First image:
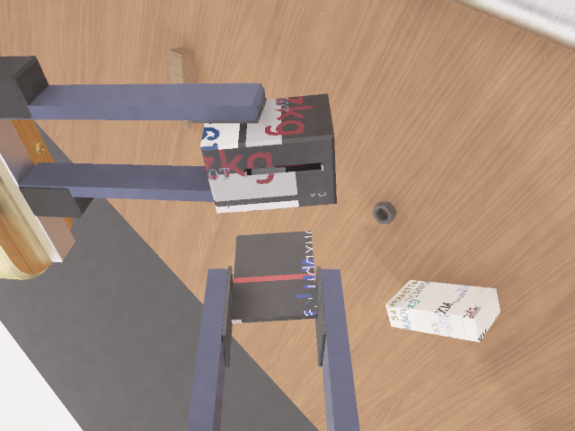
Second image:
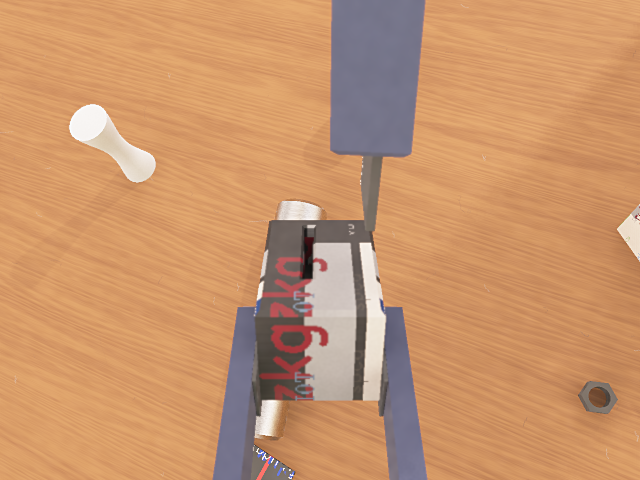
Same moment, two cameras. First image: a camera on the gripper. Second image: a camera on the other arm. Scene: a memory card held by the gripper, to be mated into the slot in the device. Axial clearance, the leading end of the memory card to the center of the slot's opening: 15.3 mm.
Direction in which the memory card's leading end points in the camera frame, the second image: [-0.04, 0.85, 0.52]
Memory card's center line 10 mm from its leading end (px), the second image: [370, 166]
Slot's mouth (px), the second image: [308, 250]
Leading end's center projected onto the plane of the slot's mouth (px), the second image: [364, 260]
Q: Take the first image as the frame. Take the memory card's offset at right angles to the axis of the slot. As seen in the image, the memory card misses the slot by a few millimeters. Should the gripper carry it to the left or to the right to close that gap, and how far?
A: To the right, 3 mm
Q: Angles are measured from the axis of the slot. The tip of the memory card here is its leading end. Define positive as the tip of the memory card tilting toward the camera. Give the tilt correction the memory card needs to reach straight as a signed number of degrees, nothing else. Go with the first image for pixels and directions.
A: -2
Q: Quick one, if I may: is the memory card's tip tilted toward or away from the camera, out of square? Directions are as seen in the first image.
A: Toward
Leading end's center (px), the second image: [367, 205]
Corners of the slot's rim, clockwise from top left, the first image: [245, 170], [321, 163], [321, 170], [246, 176]
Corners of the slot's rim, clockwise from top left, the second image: [304, 226], [313, 226], [313, 278], [301, 278]
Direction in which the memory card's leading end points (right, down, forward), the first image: [-0.02, -0.70, 0.71]
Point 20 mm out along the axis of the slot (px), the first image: [284, 211]
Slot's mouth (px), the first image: [283, 170]
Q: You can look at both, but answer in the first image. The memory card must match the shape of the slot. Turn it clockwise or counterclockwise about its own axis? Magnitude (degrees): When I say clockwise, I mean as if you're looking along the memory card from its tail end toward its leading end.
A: Counterclockwise, 1°
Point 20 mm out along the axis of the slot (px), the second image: [307, 178]
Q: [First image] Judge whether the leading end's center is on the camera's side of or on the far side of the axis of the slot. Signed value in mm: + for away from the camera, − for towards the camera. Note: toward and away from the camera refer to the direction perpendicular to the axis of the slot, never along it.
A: 14
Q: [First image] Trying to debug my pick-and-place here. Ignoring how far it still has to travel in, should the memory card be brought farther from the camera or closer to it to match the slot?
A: Closer
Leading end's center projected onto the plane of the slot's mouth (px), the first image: [274, 203]
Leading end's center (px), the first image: [274, 234]
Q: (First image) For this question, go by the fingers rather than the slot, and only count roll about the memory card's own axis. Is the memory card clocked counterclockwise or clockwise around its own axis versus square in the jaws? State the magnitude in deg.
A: Counterclockwise, 6°
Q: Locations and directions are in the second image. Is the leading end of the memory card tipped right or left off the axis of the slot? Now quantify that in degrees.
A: Left, 2°
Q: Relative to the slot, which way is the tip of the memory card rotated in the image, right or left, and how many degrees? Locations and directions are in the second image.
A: Left, 2 degrees
